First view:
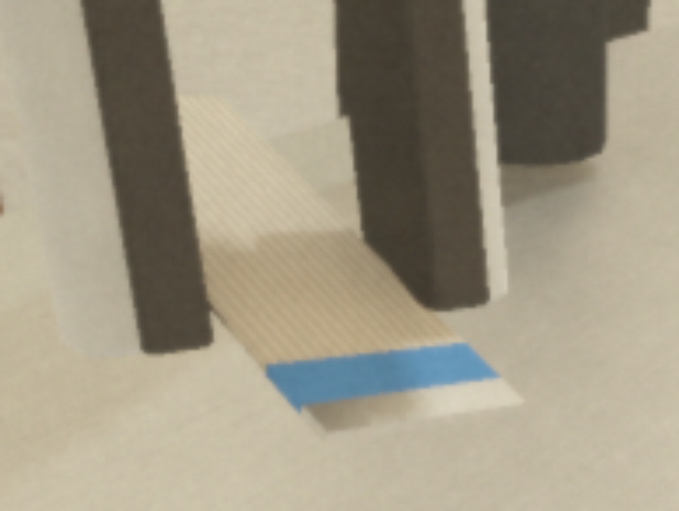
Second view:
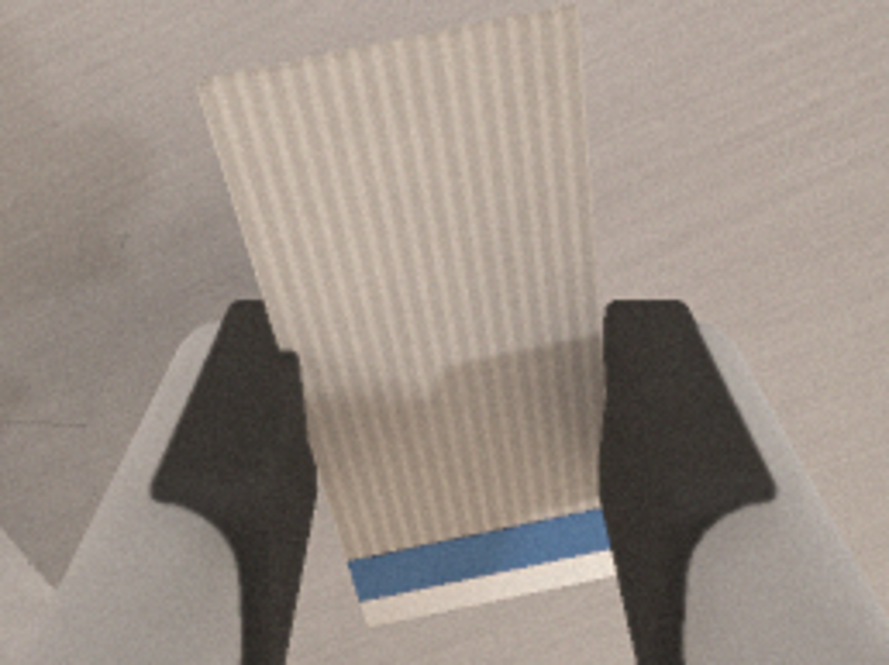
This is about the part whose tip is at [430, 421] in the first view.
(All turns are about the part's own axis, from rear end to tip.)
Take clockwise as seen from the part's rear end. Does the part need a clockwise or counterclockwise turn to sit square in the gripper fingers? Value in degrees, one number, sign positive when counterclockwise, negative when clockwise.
-9
